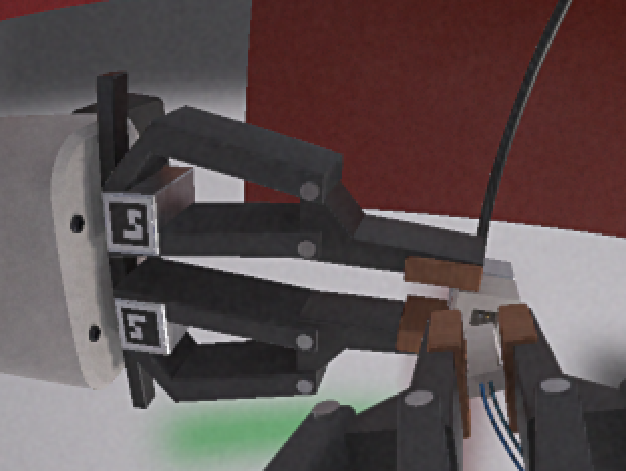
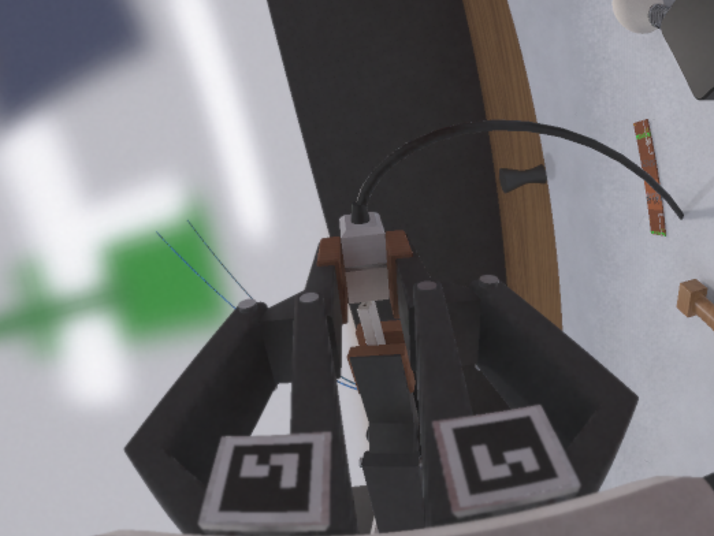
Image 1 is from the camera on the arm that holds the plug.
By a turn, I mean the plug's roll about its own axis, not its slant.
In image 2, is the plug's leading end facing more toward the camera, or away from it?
toward
